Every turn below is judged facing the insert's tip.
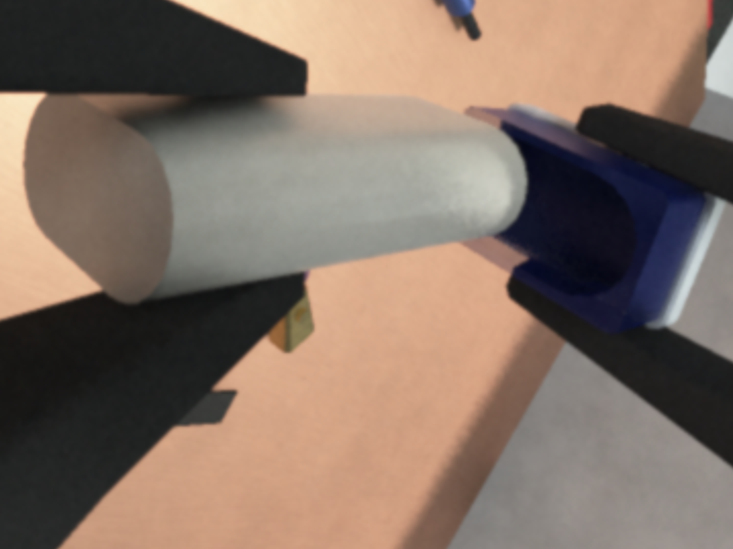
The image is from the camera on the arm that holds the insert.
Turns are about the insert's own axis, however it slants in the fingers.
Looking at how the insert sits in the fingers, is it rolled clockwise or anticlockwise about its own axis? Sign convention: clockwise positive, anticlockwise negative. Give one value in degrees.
-16

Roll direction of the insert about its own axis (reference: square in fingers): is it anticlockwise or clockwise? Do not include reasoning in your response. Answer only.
anticlockwise
